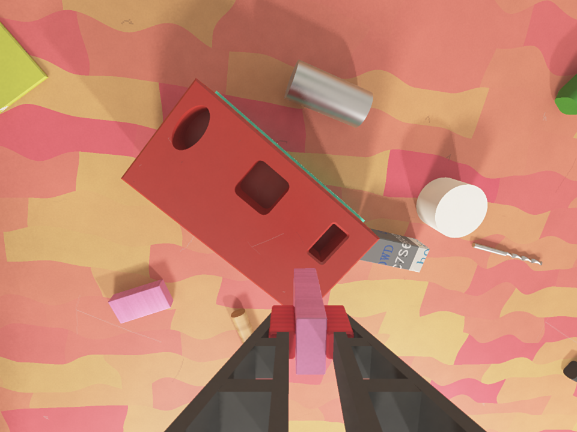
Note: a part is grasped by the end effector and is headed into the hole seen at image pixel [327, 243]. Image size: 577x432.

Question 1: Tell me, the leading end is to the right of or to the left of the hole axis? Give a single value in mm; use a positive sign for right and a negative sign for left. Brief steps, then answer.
Leading end at (304, 289), hole at (327, 243)
Gap along the axis ≈ 29.5 mm
Pushed straight in, it lands at (301, 261)
Its miss has a component of 29.7 px left
Scale that way ≈ 2.1 px/mm
Offset = 29.7 / 2.1 = 14.1 mm
Final answer: -14.1
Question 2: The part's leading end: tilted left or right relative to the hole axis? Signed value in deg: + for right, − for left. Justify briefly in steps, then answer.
Leading end at (304, 289)
30 mm back along its center line: (310, 340)
If it were straight, that would be at (309, 338)
The difference has a component of 0.2 px right
At about 3.55 px/mm, that's 0.2 / 3.55 = 0.1 mm
Its rear end leans asin(0.1 / 30) = 0° that way
Final answer: 0
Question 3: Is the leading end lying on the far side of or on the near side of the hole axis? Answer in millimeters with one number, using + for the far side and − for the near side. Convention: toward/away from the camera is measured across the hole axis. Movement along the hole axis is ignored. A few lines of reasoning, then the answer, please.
Leading end at (304, 289), hole at (327, 243)
Gap along the axis ≈ 29.5 mm
Pushed straight in, it lands at (301, 261)
Its miss has a component of 11.1 px to the far side
Scale that way ≈ 1.99 px/mm
Offset = 11.1 / 1.99 = 5.6 mm
Final answer: 5.6
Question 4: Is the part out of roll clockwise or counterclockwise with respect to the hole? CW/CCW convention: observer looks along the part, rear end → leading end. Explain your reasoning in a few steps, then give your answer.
Across its leading end, its midline runs from (293, 289) to (315, 289)
Matched to the hole, that would run from (296, 283) to (312, 296)
So it's rolled about 41° counterclockwise
Final answer: counterclockwise
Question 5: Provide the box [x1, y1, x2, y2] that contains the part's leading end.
[293, 268, 315, 310]
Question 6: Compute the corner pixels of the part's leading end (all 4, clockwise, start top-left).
(293, 268), (315, 268), (315, 310), (293, 310)
